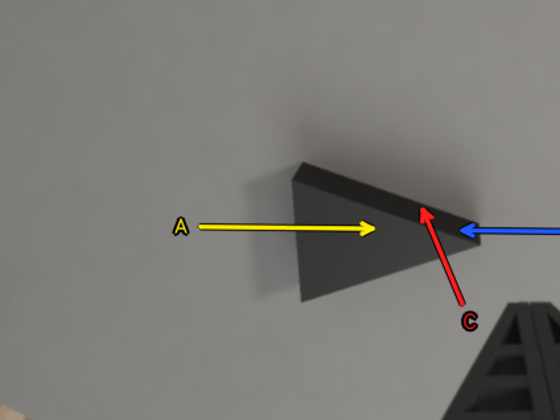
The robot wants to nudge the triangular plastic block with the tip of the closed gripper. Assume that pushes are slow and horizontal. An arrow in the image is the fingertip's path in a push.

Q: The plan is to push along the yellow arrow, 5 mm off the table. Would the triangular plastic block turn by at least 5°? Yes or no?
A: No
